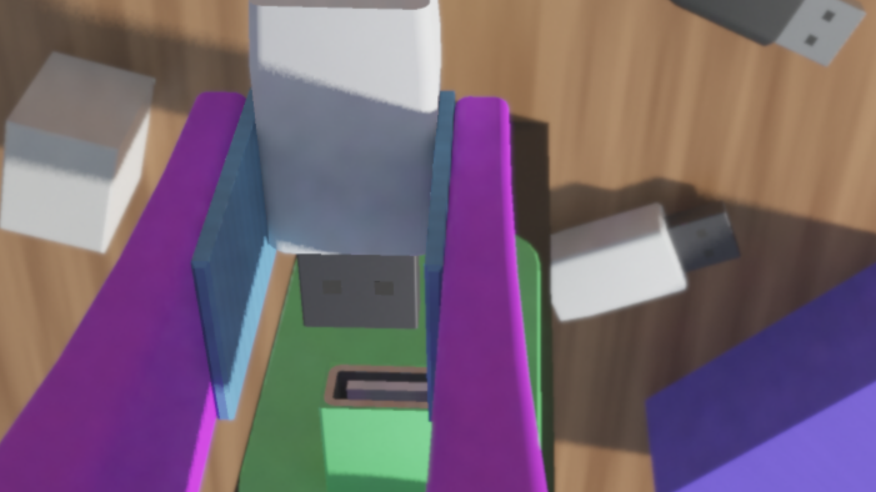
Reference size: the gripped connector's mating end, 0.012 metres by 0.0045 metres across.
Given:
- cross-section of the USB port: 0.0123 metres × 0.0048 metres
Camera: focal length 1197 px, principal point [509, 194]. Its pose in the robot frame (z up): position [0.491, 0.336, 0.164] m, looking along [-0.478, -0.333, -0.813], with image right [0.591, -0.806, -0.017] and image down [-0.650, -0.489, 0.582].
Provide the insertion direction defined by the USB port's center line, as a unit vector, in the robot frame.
[-0.82, -0.57, 0.00]
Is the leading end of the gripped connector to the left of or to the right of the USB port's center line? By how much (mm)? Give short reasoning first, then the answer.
Leading end at [362, 315], USB port at [387, 386]
Gap along the axis ≈ 15.8 mm
Pushed straight in, it lands at [369, 419]
Its miss has a component of 19.6 px to the left
Scale that way ≈ 8.72 px/mm
Offset = 19.6 / 8.72 = 2.2 mm
Answer: Left, 2.2 mm
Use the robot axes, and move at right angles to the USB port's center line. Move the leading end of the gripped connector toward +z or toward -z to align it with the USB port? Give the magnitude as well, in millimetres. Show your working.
Move to the right ≈ 2.3 mm, along [0.57, -0.81, -0.15]
Move further from the camera ≈ 5.1 mm, along [-0.08, 0.12, -0.99]
z: 2.3 × -0.15 + 5.1 × -0.99 = -5.4 mm
Answer: -z, 5.4 mm
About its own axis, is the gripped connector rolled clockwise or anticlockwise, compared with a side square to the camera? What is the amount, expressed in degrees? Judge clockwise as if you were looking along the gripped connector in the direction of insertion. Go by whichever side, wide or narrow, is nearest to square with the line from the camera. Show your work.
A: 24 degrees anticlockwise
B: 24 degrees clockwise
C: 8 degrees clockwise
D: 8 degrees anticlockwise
Across its leading end, its midline runs from [305, 314] to [419, 316]
Square to the camera, that would run from [305, 319] to [419, 311]
So it's rolled about 8° clockwise
Answer: C
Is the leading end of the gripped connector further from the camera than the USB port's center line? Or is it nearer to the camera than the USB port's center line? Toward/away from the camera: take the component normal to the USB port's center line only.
Nearer
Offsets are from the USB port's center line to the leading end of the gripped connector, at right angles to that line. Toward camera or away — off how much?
5.1 mm toward the camera.
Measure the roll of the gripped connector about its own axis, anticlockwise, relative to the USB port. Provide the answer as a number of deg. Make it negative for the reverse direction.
1
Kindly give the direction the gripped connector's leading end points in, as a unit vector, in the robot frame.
[-0.82, -0.57, 0.00]
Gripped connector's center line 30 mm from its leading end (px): [348, 67]
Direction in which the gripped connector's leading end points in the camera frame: [-0.03, 0.82, 0.58]
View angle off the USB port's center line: 45 degrees
